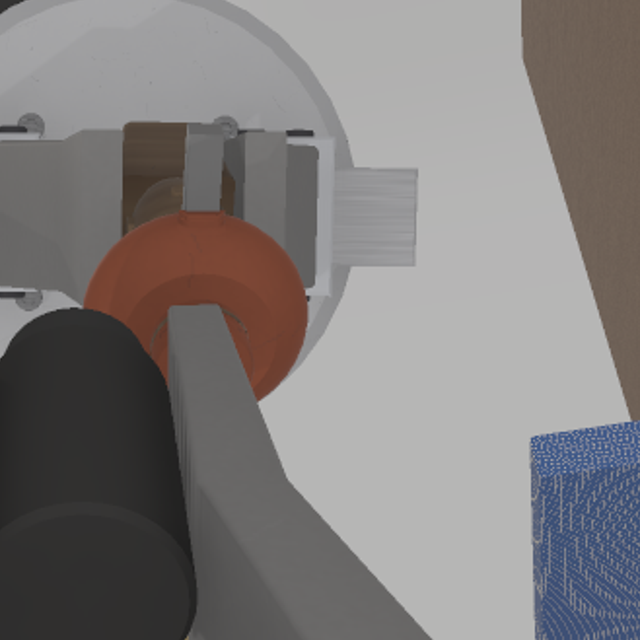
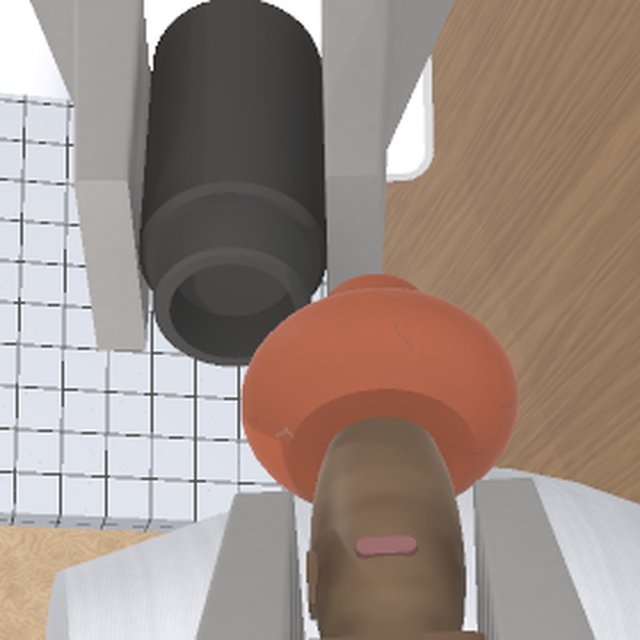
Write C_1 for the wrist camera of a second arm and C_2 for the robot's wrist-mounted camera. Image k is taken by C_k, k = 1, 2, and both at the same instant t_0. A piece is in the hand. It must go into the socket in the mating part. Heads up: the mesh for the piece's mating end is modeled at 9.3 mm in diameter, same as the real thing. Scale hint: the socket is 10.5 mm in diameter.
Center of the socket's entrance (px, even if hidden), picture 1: x=74, y=372
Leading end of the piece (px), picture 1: x=204, y=371
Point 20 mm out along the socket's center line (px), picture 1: x=71, y=280
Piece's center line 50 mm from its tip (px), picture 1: x=167, y=165
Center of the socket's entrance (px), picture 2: x=232, y=312
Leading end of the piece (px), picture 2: x=374, y=313
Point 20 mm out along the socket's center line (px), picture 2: x=228, y=487
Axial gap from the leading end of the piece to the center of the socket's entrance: 2.1 mm
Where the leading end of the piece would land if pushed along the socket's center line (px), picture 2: x=373, y=296
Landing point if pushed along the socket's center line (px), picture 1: x=206, y=382

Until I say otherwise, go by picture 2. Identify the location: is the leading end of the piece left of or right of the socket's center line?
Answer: Right

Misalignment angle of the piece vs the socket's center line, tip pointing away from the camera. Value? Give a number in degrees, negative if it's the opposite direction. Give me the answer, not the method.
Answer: -2

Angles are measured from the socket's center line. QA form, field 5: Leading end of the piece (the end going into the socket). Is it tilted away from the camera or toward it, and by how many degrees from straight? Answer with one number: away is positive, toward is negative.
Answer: -2°

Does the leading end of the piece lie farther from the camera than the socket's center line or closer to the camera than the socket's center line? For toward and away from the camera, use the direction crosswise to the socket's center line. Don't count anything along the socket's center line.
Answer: Closer

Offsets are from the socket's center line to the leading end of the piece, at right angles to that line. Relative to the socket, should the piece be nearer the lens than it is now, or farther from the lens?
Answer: Farther
